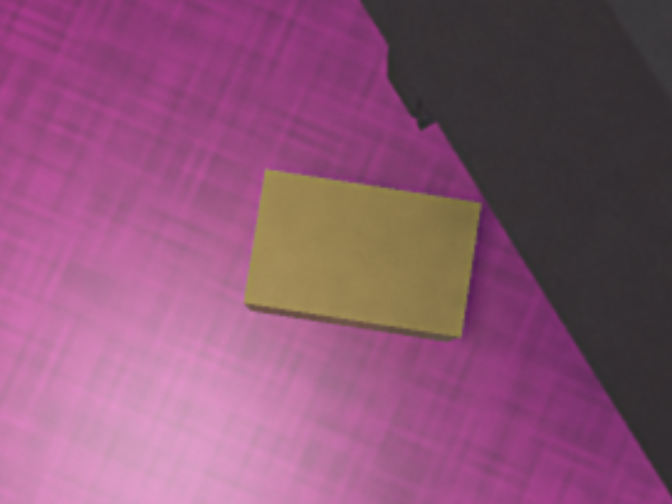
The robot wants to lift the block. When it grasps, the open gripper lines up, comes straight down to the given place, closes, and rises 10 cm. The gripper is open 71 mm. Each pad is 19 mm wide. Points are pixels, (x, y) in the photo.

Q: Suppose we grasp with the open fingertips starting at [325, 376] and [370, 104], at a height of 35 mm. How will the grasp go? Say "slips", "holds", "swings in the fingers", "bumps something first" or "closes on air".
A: closes on air
